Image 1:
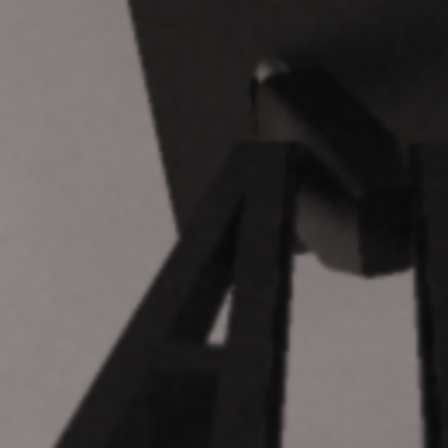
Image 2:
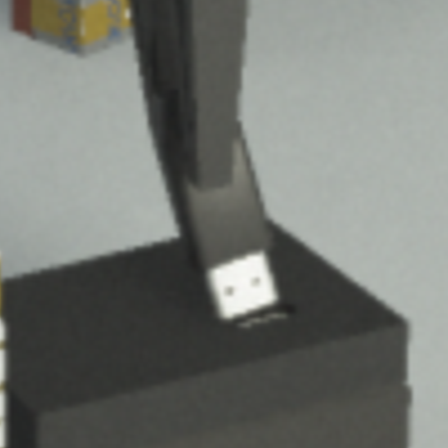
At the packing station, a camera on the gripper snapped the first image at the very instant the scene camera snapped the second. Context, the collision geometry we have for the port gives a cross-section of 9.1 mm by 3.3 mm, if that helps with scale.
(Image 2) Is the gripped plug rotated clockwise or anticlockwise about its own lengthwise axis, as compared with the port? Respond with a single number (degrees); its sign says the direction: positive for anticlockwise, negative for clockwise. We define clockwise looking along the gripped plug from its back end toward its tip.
-9
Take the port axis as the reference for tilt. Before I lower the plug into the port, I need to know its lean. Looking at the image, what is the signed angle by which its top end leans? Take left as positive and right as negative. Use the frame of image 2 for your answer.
17°
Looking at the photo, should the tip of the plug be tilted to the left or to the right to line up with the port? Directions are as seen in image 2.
To the left.
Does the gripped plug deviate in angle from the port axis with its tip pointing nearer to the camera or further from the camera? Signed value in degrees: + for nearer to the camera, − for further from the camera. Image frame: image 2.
+14
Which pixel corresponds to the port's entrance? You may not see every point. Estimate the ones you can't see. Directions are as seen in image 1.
[272, 115]
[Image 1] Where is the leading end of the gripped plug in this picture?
[271, 100]
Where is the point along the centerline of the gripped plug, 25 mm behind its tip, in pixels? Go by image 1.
[365, 207]
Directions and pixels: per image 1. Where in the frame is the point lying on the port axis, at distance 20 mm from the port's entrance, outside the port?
[263, 248]
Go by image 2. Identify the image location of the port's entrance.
[262, 313]
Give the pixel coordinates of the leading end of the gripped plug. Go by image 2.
[246, 309]
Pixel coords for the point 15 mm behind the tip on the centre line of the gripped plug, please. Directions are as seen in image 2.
[215, 199]
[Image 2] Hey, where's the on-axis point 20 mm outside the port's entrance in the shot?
[266, 171]
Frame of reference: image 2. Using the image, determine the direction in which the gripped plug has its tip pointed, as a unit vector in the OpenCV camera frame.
[0.32, 0.92, 0.23]
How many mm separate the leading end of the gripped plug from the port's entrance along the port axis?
1.0 mm
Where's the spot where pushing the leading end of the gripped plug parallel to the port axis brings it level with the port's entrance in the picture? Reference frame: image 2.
[246, 316]
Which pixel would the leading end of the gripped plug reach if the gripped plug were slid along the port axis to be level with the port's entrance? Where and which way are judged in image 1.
[271, 94]
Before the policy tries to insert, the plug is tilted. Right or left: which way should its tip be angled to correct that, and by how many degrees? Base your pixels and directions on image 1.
Right, 18 degrees
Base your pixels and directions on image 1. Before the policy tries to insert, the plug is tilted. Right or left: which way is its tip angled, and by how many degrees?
Left, 18 degrees
